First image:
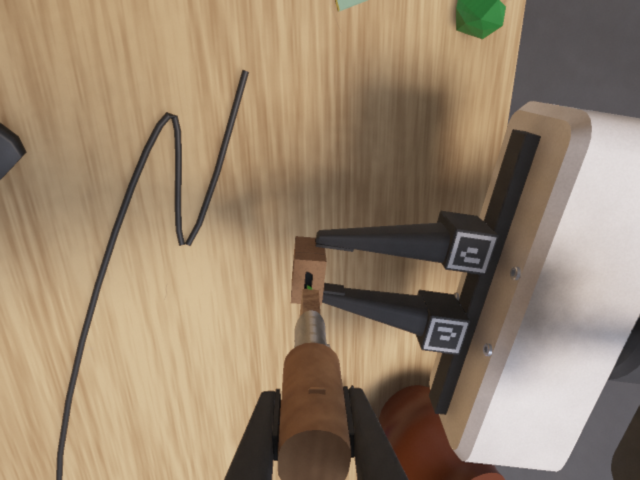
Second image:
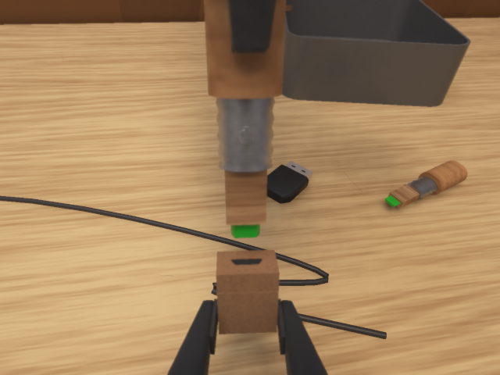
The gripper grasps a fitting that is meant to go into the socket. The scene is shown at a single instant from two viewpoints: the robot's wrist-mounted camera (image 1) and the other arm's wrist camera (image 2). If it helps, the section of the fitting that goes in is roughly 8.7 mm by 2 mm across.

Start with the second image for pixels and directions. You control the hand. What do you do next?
It's lined up and straight, so guide it straight in.
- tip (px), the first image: (308, 295)
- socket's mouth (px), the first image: (308, 282)
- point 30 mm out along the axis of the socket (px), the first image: (309, 327)
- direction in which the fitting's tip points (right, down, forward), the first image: [-0.02, -0.38, 0.92]
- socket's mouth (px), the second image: (246, 261)
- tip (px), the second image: (245, 236)
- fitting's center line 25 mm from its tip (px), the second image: (245, 156)
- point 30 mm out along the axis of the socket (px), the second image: (246, 171)
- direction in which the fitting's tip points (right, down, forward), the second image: [0.00, 0.91, 0.41]
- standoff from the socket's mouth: 9.3 mm
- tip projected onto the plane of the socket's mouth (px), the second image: (245, 261)
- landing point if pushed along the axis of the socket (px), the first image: (308, 283)
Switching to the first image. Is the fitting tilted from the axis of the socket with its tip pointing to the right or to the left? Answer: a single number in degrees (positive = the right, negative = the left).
0
